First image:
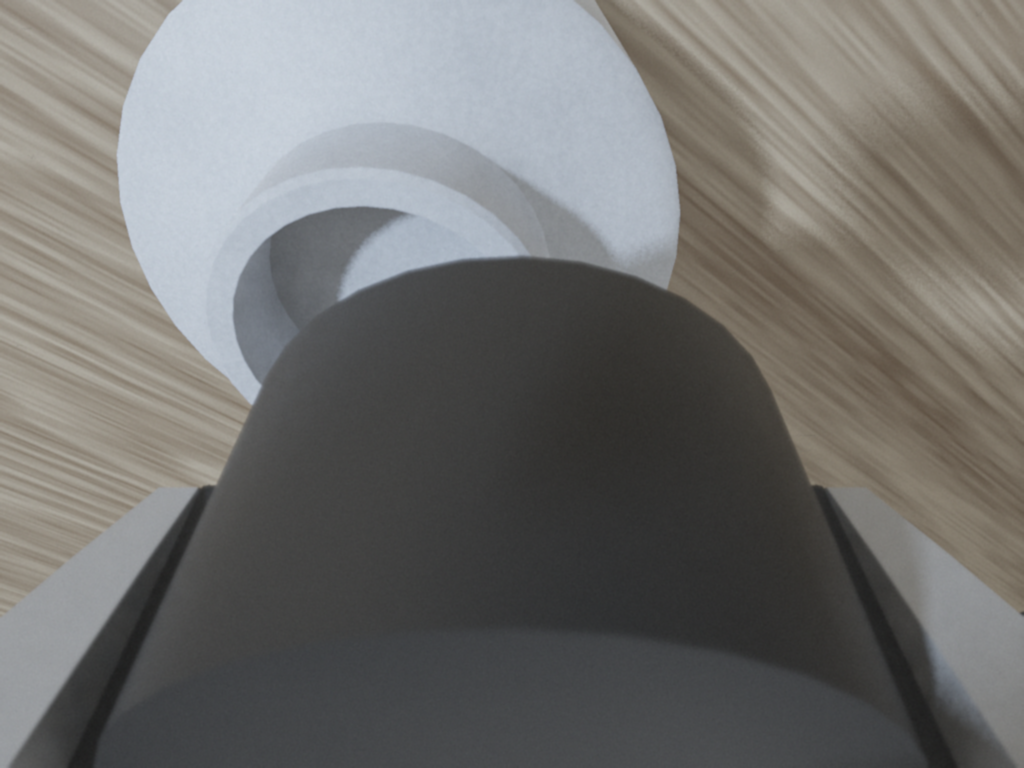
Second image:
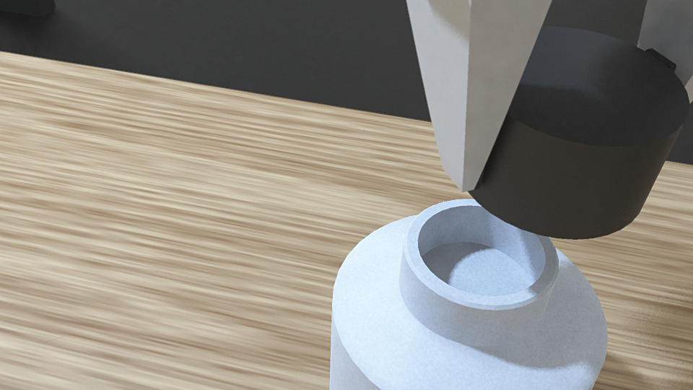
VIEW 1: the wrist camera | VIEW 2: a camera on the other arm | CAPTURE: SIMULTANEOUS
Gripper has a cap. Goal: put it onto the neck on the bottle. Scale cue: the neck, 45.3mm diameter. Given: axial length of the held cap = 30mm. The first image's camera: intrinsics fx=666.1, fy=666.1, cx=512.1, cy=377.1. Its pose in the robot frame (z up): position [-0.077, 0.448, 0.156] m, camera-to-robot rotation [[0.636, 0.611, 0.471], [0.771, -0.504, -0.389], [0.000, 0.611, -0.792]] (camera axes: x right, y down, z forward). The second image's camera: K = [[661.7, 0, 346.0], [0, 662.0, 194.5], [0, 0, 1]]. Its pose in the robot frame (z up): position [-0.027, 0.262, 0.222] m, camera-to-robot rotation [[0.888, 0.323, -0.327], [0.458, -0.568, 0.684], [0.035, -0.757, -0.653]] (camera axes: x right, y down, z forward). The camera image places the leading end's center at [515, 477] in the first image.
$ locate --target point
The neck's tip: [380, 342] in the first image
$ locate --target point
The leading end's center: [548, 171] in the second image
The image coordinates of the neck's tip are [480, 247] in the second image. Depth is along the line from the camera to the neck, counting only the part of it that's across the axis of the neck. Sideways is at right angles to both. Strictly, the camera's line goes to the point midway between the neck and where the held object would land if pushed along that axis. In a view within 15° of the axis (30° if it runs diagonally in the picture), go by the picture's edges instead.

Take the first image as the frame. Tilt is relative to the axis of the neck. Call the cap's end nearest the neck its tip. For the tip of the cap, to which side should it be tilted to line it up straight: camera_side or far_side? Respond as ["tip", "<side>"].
["tip", "far_side"]
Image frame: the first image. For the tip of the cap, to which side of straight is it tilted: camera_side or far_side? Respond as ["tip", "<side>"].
["tip", "camera_side"]
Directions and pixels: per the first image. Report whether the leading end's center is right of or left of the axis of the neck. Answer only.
Right
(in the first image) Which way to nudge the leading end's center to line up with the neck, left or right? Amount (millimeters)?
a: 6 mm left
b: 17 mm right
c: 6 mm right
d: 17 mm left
d
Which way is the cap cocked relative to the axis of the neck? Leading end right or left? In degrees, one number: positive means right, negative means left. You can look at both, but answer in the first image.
0
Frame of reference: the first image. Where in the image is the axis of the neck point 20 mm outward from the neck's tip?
[351, 450]
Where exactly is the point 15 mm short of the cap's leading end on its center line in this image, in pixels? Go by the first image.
[512, 614]
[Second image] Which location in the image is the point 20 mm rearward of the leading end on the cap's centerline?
[568, 113]
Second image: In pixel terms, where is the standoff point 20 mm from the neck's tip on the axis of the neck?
[493, 196]
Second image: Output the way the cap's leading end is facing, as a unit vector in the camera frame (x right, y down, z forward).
[-0.04, 0.72, 0.69]
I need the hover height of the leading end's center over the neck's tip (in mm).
24
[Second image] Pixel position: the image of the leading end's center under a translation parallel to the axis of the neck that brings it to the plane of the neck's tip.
[530, 233]
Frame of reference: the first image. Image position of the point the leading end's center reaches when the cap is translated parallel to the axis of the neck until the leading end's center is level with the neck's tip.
[514, 343]
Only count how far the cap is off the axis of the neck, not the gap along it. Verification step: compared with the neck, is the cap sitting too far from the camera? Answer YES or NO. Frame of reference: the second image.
YES
